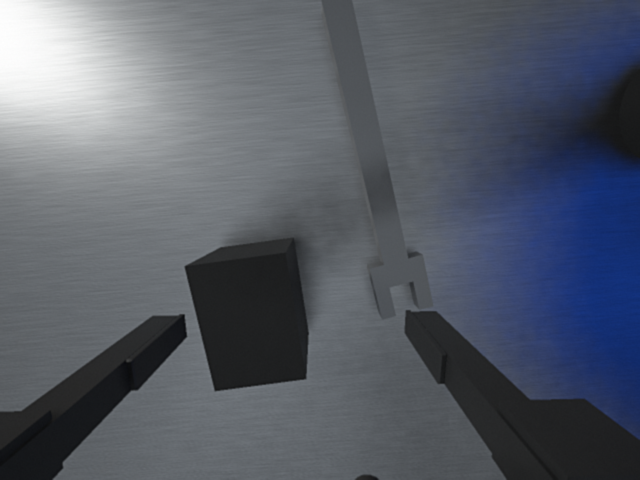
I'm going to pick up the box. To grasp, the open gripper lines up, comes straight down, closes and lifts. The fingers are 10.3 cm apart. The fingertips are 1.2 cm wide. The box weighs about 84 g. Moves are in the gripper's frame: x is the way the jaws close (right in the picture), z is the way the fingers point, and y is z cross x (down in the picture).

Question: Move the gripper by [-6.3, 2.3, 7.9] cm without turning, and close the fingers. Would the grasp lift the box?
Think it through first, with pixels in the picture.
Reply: Open fingertips: [162, 301] and [290, 299]
Their height above the table: 2.0 cm
Way in: a finger hits the box at [285, 321].
Answer: No.

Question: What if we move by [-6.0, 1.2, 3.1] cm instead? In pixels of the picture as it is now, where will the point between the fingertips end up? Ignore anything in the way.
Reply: [201, 316]

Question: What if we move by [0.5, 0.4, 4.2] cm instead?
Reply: [309, 295]
